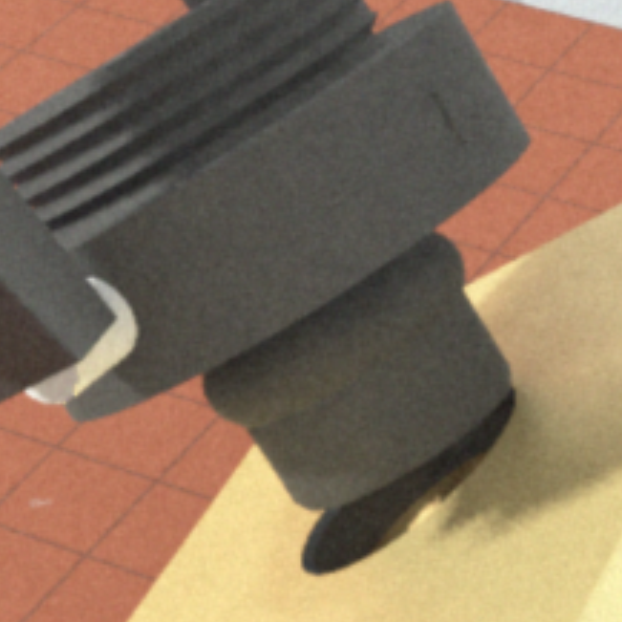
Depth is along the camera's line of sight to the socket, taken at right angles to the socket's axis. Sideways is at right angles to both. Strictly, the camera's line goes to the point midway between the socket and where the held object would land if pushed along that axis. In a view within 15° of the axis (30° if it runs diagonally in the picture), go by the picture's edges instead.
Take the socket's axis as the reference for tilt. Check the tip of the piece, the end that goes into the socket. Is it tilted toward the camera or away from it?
Toward the camera
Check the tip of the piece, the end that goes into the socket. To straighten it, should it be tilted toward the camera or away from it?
Away from it
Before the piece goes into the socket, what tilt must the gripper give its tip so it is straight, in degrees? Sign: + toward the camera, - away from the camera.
-4°
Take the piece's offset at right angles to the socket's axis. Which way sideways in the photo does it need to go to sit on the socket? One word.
left
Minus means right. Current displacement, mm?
-2.5 mm
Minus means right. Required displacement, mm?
2.5 mm
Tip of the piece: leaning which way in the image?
Left
